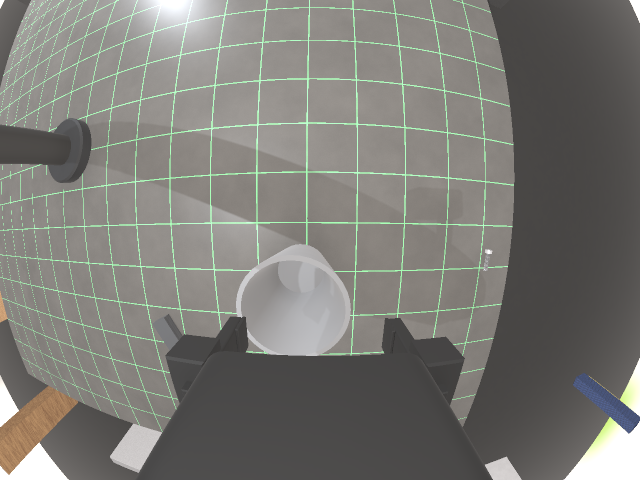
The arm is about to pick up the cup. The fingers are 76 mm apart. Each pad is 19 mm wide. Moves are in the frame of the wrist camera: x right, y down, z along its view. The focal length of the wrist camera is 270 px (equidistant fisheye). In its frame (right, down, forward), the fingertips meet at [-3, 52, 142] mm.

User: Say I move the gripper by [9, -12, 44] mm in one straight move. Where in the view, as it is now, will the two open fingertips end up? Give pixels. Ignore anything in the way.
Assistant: [275, 296] and [382, 296]

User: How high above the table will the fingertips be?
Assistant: 94 mm

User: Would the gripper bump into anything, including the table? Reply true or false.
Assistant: false
